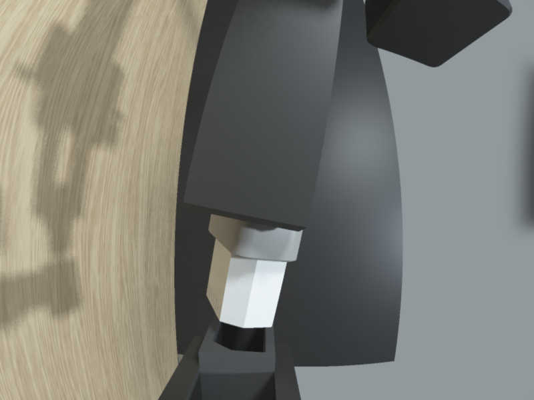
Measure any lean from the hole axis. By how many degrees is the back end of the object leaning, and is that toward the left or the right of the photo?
8°, toward the right.
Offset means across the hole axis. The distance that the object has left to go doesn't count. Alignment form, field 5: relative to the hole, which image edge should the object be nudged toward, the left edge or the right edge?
Right edge
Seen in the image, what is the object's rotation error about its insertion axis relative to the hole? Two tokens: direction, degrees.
anticlockwise 24
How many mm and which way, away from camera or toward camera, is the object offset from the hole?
2 mm away from the camera.
